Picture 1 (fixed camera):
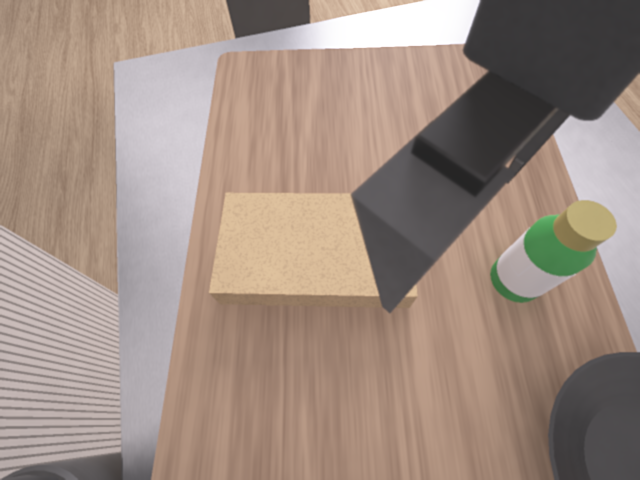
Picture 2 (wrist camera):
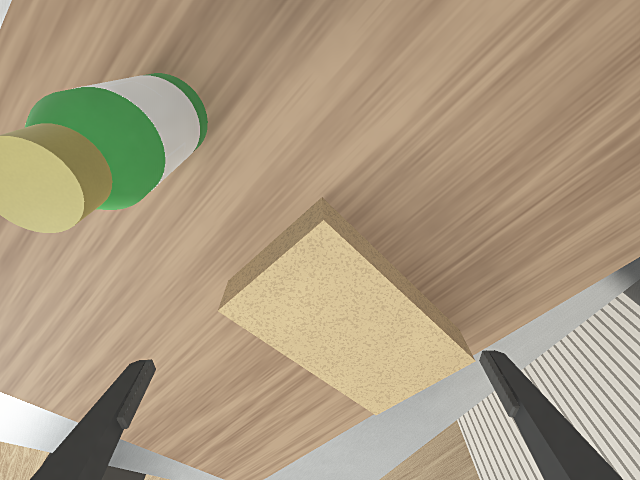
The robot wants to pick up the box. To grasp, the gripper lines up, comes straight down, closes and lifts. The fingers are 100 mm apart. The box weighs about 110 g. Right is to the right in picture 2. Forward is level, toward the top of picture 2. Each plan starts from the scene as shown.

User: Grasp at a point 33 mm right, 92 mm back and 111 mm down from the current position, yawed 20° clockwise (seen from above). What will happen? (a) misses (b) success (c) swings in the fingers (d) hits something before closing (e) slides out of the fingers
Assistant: d

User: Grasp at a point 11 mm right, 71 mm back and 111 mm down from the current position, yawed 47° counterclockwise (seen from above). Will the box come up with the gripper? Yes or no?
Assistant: Yes

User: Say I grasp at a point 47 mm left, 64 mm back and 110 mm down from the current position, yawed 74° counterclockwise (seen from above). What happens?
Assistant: It slips out as the fingers close.

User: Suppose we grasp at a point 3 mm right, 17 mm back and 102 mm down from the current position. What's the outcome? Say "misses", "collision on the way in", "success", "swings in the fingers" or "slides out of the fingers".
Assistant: slides out of the fingers

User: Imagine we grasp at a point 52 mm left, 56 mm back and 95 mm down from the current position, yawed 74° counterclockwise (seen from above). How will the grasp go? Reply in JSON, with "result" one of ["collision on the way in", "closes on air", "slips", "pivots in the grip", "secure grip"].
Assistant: {"result": "slips"}

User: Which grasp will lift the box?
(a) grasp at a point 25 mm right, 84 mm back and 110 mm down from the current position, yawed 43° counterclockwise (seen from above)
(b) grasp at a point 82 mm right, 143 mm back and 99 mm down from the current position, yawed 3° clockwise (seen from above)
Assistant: (a)
